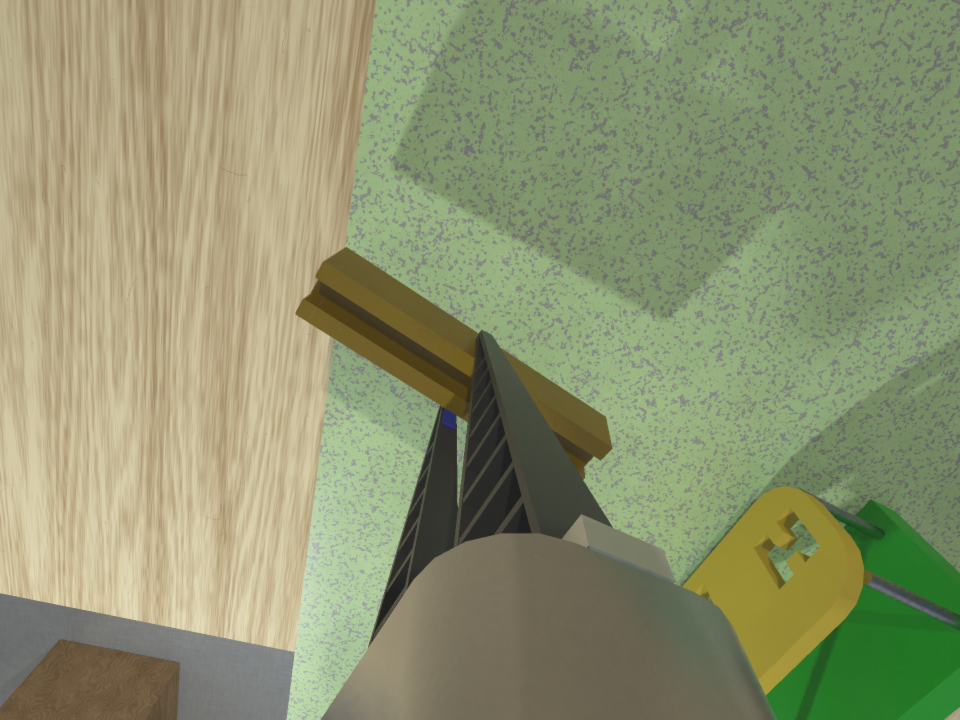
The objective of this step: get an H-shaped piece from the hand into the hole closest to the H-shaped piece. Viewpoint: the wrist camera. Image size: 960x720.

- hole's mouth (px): [784, 546]
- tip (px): [591, 452]
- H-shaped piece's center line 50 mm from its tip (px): [475, 378]
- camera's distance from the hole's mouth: 25.7 cm
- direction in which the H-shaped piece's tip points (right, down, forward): [0.83, 0.54, 0.14]
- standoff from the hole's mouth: 88.2 mm
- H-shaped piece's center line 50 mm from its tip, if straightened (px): [467, 392]
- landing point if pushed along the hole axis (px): [790, 548]
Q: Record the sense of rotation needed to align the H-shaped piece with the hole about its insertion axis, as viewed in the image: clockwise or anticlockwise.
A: anticlockwise
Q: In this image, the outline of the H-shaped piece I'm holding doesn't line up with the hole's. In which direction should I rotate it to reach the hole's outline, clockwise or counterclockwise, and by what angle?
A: Counterclockwise, 3°.
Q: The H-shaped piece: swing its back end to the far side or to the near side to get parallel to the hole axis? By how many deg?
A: 0 degrees
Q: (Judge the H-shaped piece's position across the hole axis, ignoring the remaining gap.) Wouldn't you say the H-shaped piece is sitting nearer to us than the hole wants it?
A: Yes
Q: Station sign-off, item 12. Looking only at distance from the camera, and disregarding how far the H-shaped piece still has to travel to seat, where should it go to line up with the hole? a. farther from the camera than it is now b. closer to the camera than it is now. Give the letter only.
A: a
